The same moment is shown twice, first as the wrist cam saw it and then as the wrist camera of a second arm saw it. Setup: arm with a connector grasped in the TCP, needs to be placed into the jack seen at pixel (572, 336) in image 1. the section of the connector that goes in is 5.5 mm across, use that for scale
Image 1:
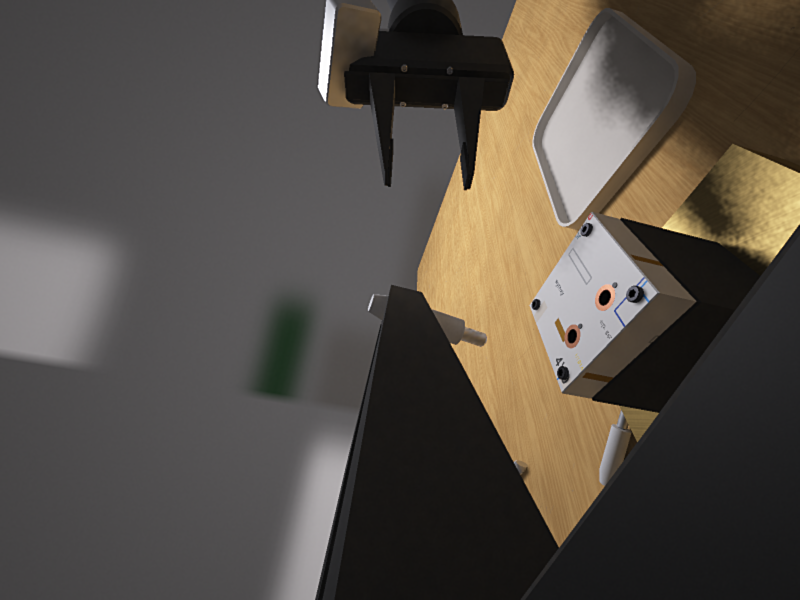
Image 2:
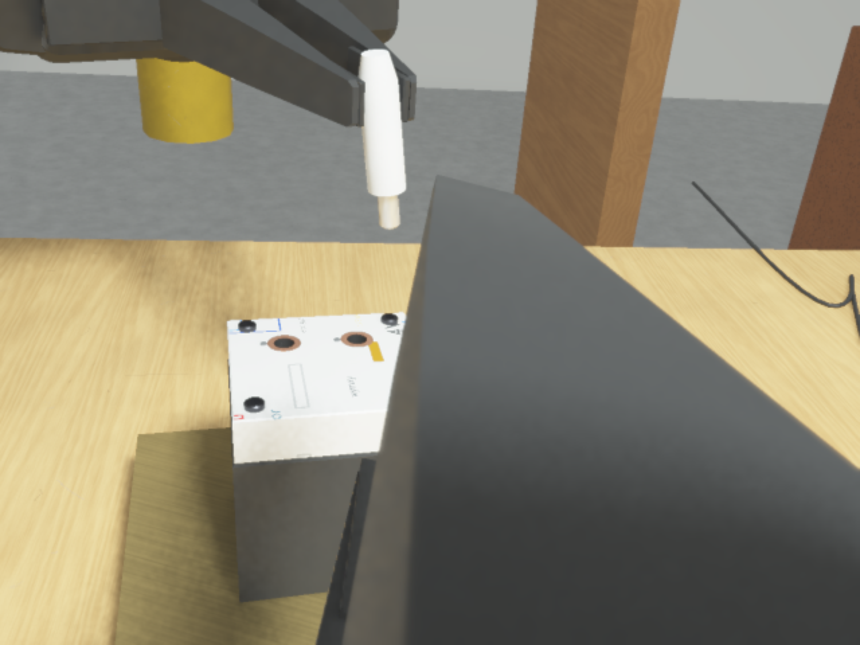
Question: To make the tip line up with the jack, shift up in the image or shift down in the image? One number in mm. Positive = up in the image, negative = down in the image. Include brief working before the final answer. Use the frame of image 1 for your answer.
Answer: Tip at (484, 340), jack at (572, 336)
Gap along the axis ≈ 33.1 mm
Pushed straight in, it lands at (562, 356)
Its miss has a component of 21.3 px down in the image
Scale that way ≈ 2.54 px/mm
Offset = 21.3 / 2.54 = 8.4 mm
Final answer: 8.4
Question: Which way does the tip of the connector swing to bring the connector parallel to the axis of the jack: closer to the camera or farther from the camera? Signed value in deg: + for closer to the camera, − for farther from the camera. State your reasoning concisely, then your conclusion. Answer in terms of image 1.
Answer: If it were straight, the connector would be seen about 68° from end-on
It's seen about 64° from end-on
Its rear end leans 68 - 64 = 4° closer to the camera, so its tip points farther from the camera
Final answer: 4
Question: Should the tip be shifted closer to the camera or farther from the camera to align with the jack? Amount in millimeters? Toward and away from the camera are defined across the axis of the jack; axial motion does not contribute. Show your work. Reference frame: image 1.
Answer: Image 1: tip at (484, 340), jack at (572, 336)
Image 2: tip at (390, 226), jack at (356, 339)
Let g be the gap along the axis, d the offset away from image 1's camera, and s the offset downward in image 1
s ≈ 8.4 mm
In image 1 it looks 29.2 mm out along the axis: 0.83 g + 0.56 d - 0.02 s = 29.2
In image 2 it looks 30.9 mm out along the axis: 0.87 g - 0.3 d + 0.39 s = 30.9
Solving: g = 33.0 mm, d = 3.6 mm
Final answer: 3.6 mm closer
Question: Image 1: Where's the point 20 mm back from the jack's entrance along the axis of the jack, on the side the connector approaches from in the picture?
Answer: (524, 326)
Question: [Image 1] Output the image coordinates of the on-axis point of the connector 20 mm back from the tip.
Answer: (437, 324)
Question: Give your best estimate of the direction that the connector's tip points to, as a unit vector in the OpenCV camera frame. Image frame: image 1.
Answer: [0.93, 0.32, 0.18]
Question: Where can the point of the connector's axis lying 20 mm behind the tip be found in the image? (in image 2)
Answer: (384, 156)
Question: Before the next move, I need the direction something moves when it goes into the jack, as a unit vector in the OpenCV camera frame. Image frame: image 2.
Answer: [-0.07, 0.88, 0.47]
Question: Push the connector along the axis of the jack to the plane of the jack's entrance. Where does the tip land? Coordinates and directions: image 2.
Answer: (384, 332)
